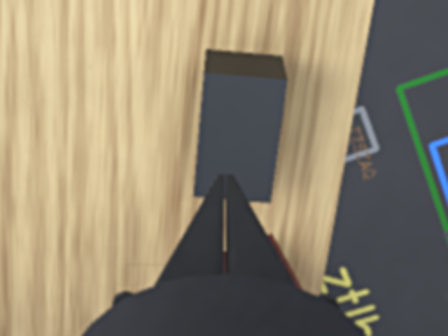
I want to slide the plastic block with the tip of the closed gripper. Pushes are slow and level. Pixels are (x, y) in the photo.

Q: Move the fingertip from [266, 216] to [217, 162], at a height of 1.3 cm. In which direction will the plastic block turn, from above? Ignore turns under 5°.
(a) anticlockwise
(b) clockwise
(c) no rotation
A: b
